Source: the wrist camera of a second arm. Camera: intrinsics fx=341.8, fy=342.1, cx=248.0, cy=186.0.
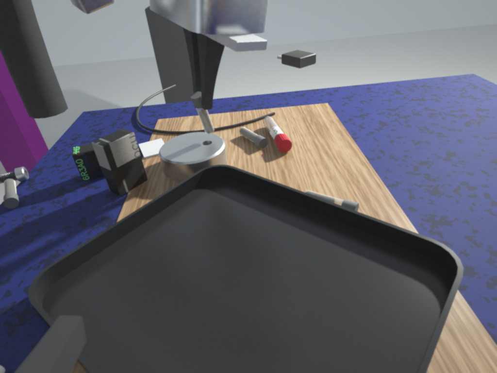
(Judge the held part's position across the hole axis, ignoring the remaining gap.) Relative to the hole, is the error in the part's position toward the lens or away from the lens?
Away from the lens
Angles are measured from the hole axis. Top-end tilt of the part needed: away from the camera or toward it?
The top end needs tilting 11.5° away from the camera.
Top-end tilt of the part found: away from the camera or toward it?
The top end is tilted 11.5° toward the camera.
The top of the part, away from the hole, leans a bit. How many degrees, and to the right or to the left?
9.7° to the left
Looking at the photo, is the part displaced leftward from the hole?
No
